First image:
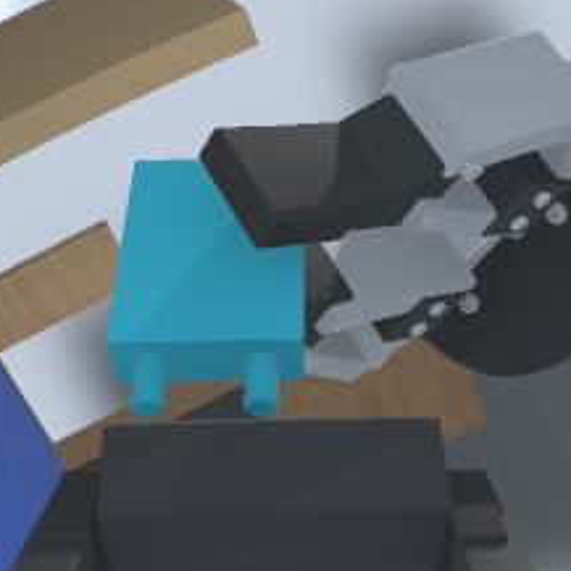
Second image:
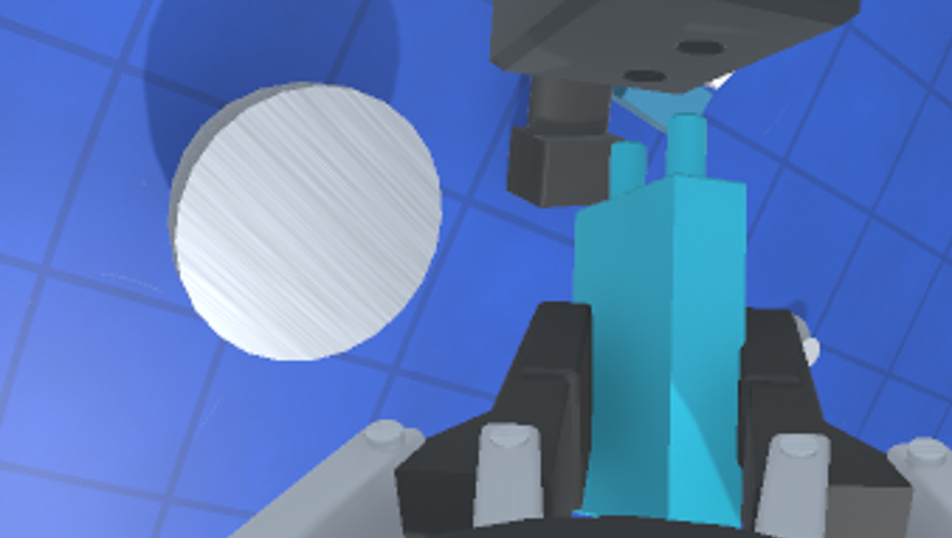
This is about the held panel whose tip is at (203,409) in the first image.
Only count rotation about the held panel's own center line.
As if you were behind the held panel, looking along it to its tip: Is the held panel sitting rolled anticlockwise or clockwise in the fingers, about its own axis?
clockwise
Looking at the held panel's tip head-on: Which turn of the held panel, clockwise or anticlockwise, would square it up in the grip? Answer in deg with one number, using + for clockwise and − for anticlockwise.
29
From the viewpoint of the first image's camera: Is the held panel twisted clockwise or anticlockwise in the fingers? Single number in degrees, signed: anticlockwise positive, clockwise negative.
29
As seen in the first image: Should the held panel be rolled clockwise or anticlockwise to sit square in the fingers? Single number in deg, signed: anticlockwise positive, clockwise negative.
-29
